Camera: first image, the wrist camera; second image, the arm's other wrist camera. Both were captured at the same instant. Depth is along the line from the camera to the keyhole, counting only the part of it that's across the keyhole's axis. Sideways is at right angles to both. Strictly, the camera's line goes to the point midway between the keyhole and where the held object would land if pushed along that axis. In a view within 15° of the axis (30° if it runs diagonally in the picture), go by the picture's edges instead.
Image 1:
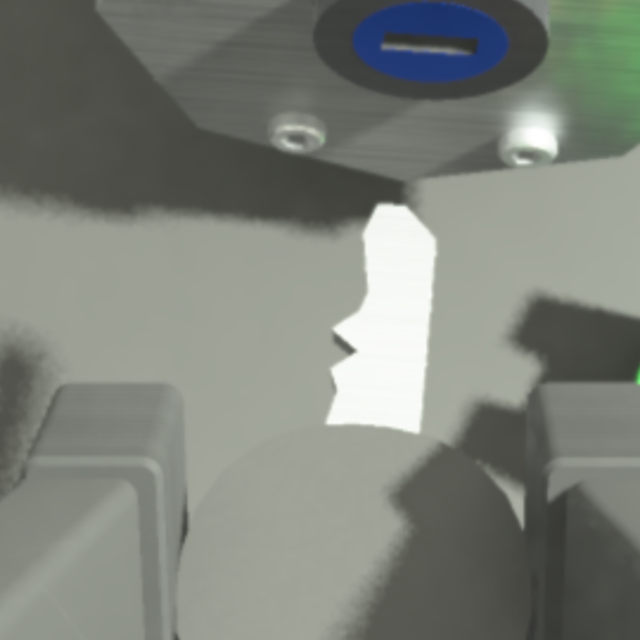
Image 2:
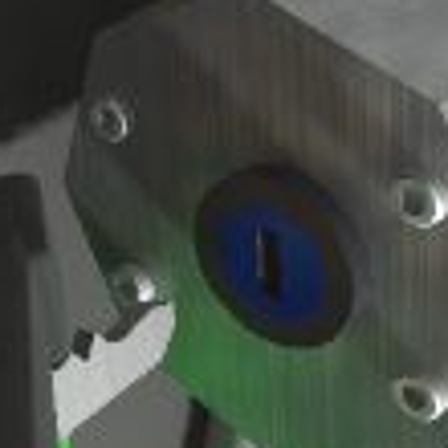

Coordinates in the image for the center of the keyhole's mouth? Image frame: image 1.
(430, 43)
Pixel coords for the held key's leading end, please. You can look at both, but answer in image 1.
(391, 212)
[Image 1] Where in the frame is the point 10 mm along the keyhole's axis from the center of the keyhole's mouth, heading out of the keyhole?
(426, 143)
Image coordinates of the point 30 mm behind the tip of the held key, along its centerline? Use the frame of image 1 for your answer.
(359, 540)
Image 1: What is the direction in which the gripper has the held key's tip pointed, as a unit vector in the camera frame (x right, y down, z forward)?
[0.10, -0.87, 0.48]
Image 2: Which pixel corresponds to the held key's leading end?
(164, 311)
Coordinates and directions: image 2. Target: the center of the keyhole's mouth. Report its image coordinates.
(269, 263)
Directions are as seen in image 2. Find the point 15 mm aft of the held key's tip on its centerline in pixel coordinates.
(74, 378)
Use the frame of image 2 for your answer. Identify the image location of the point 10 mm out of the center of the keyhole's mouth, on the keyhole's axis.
(210, 304)
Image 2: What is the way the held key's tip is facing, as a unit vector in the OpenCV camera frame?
[0.70, -0.40, 0.59]
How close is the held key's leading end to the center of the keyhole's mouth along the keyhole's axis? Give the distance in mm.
16.8 mm
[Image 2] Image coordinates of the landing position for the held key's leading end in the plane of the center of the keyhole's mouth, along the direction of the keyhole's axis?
(266, 241)
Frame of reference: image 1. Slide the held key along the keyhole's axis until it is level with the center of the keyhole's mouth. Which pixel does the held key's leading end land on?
(399, 42)
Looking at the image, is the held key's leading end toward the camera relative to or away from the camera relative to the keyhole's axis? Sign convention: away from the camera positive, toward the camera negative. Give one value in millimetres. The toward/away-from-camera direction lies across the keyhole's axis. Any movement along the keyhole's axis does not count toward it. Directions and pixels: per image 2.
-1.7
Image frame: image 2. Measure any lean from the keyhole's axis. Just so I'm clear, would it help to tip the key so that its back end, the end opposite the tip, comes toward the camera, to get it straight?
No
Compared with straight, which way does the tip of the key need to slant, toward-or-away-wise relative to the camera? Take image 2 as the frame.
Toward the camera
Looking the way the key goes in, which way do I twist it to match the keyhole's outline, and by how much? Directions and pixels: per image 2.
Clockwise, 4°
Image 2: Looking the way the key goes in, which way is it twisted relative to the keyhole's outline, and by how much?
Counterclockwise, 4°
